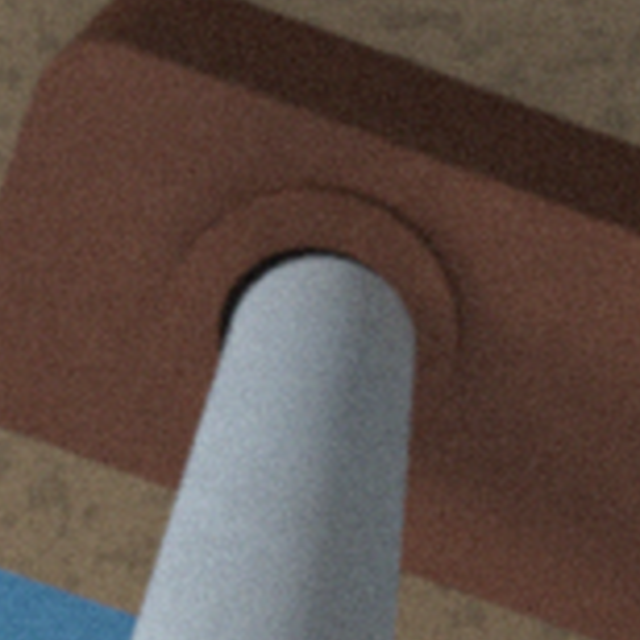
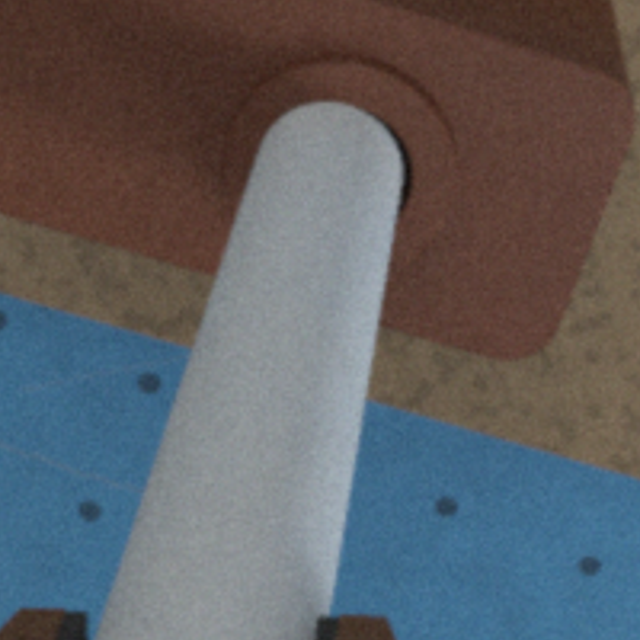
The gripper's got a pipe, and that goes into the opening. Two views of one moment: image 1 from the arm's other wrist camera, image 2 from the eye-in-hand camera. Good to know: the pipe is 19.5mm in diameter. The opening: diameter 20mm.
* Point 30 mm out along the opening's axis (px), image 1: [282, 424]
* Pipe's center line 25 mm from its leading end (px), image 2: [310, 248]

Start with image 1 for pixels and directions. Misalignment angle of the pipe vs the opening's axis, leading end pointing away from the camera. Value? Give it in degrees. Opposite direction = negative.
1
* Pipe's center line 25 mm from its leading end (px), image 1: [309, 416]
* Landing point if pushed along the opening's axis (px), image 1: [322, 345]
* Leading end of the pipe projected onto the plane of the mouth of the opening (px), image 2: [329, 169]
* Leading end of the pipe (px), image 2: [329, 170]
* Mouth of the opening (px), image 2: [339, 175]
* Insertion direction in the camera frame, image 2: [0.02, -0.42, 0.91]
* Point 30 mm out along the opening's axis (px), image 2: [325, 267]
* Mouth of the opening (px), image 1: [311, 336]

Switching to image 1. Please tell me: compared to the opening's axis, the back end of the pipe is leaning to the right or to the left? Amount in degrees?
2° right

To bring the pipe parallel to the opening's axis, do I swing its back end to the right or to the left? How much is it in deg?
2° left
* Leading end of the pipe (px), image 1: [322, 346]

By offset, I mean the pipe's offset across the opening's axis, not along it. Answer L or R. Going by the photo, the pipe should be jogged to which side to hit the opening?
L

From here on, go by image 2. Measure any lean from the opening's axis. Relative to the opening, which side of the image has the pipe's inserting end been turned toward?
Right

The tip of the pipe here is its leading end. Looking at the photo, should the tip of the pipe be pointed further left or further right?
It should be pointed further left.
